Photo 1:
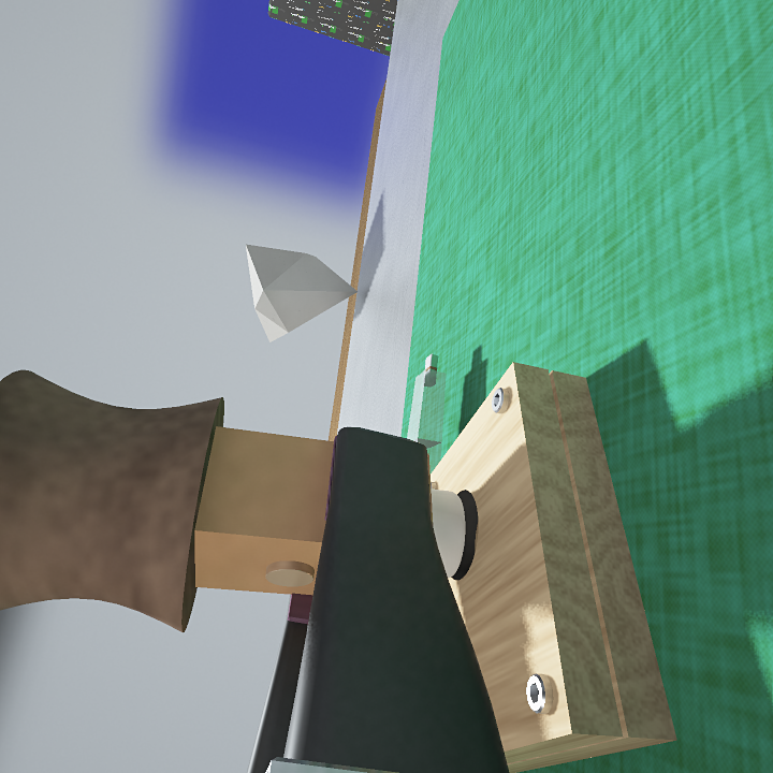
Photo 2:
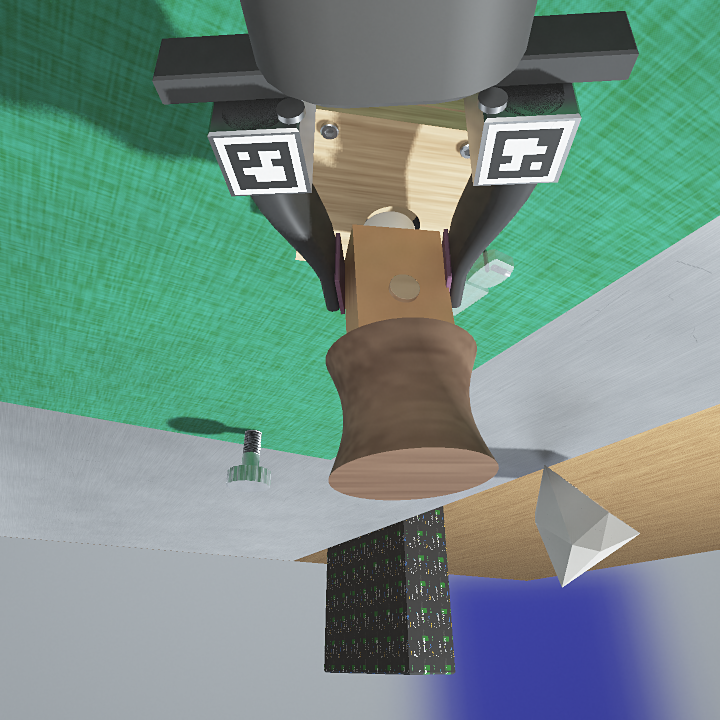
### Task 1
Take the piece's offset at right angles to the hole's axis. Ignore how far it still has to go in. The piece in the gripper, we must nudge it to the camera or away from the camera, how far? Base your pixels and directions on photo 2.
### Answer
Away from the camera, 2 mm.

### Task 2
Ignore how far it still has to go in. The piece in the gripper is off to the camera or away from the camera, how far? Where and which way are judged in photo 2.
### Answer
To the camera, 2 mm.

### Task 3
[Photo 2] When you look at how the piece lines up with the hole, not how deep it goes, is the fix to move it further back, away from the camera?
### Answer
Yes

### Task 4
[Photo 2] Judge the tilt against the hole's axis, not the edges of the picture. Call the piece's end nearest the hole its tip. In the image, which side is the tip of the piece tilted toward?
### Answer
Left

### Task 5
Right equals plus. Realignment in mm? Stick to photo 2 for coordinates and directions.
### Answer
2 mm

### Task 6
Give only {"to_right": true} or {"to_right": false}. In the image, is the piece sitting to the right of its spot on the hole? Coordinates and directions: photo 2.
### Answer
{"to_right": false}

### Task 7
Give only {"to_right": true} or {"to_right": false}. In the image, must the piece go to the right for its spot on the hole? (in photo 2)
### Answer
{"to_right": true}
